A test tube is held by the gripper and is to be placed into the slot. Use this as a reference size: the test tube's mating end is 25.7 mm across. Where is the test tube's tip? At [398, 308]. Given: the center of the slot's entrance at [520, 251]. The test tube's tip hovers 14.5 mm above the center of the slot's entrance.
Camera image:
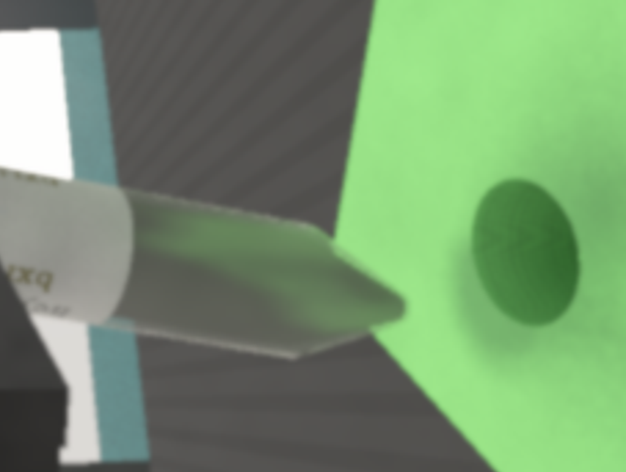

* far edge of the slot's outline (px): [472, 255]
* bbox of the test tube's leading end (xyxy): [386, 292, 411, 324]
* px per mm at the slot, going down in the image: 5.6
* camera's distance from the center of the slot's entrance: 18.5 cm
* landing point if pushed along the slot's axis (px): [472, 305]
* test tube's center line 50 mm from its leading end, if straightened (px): [145, 319]
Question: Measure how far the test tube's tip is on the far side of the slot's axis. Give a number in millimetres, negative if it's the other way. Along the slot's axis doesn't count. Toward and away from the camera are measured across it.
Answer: 15.8
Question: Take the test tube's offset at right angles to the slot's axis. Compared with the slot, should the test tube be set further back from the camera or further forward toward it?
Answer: Further forward
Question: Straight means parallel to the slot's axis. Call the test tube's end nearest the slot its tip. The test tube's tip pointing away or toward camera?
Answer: away
